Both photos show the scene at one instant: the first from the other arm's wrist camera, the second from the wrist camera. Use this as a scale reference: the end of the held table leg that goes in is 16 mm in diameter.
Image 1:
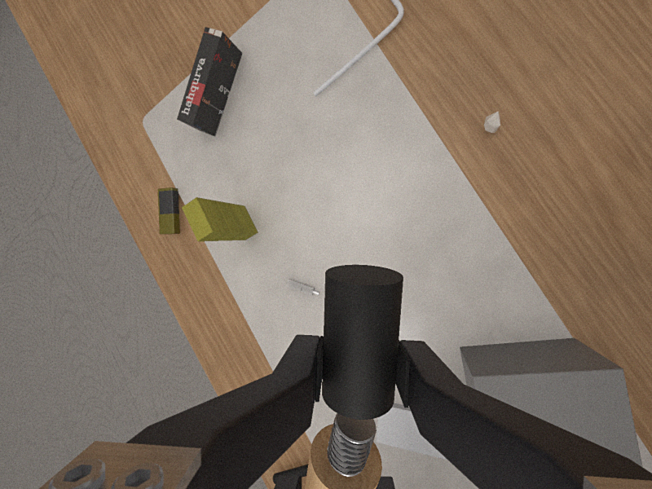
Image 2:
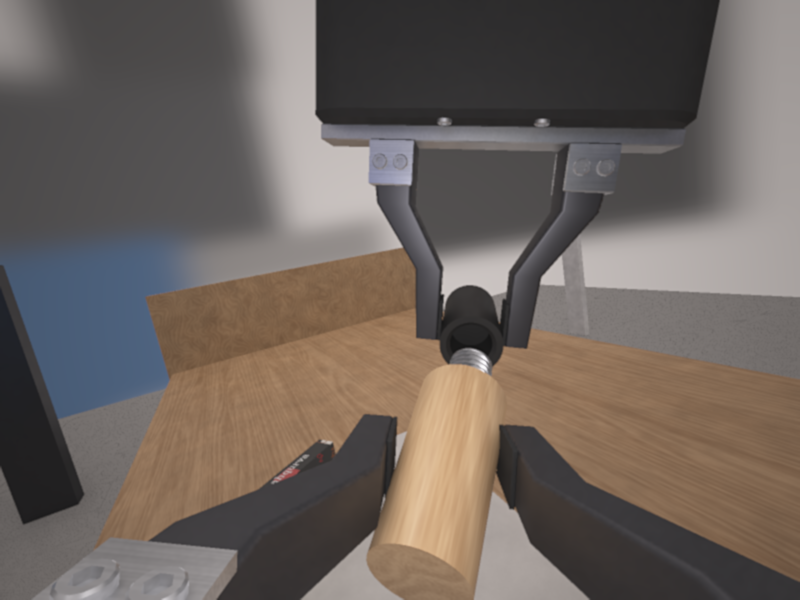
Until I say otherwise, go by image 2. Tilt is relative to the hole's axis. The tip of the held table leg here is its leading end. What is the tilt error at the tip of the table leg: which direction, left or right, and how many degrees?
Right, 10°
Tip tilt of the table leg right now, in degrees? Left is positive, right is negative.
-10°
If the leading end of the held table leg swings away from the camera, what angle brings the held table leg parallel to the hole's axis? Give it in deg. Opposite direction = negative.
9
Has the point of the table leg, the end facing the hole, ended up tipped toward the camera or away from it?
Toward the camera
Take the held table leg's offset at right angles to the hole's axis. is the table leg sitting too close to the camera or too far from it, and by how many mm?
too far from the camera, 1.6 mm
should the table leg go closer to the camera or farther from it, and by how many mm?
closer to the camera, 1.6 mm
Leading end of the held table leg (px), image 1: (355, 422)
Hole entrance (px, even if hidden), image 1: (357, 393)
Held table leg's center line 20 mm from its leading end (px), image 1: (345, 458)
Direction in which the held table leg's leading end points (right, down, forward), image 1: [0.17, -0.92, -0.35]
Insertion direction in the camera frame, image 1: [0.03, -0.99, -0.17]
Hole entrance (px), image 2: (471, 345)
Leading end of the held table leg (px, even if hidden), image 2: (471, 364)
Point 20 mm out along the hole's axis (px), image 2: (471, 370)
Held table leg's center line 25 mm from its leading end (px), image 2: (459, 412)
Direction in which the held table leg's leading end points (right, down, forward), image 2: [0.31, -0.47, 0.83]
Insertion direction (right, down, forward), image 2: [0.16, -0.32, 0.93]
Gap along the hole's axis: 13.1 mm
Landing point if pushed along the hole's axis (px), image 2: (470, 349)
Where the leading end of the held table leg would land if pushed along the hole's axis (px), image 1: (357, 390)
